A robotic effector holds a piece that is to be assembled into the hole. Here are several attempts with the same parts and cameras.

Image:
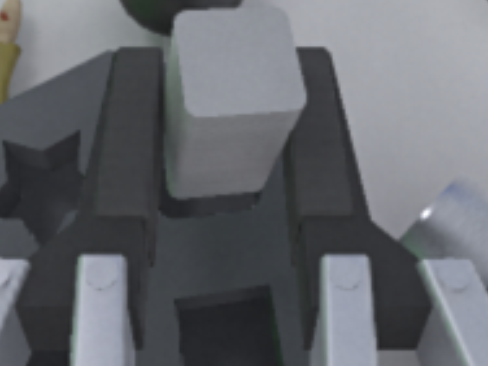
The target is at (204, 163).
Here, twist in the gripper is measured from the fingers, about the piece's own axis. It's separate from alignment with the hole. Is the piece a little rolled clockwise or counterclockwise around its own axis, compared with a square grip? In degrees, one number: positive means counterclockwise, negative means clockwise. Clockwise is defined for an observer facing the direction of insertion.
8
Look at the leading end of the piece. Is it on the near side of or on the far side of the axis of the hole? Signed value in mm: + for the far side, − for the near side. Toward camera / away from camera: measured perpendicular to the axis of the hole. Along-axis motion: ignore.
-1.6
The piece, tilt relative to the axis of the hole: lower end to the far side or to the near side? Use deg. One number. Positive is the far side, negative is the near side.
-2

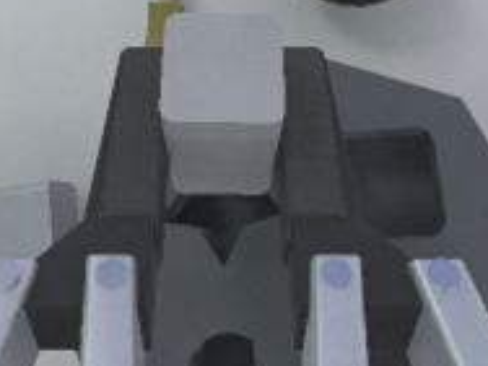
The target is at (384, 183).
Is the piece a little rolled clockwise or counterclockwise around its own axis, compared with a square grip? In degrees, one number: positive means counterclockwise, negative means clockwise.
-1
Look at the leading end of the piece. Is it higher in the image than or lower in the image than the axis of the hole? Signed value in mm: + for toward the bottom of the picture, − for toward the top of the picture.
-7.1
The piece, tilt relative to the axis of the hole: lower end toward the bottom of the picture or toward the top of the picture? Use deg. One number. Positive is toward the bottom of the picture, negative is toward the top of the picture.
15

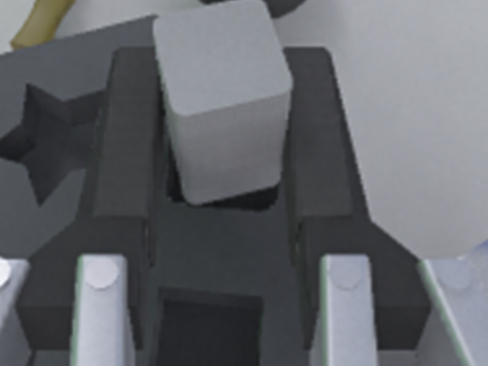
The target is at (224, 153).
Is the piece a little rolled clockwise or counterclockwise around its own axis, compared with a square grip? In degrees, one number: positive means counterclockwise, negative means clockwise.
14
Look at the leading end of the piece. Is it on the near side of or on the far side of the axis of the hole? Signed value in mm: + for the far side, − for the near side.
0.0
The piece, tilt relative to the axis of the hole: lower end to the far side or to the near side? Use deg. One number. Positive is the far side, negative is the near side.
-5

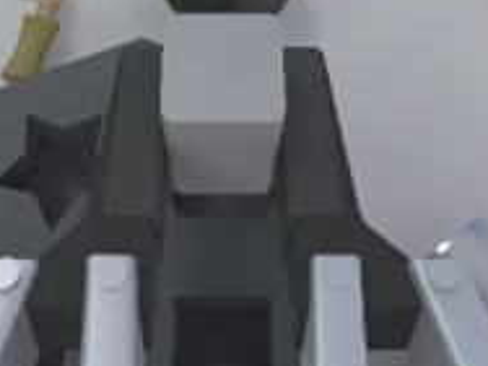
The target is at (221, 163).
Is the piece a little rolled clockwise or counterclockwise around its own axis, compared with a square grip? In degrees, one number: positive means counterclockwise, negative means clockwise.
0
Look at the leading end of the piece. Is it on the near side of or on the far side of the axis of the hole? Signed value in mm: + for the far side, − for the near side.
0.0
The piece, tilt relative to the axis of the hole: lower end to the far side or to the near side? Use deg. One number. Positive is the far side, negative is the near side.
0
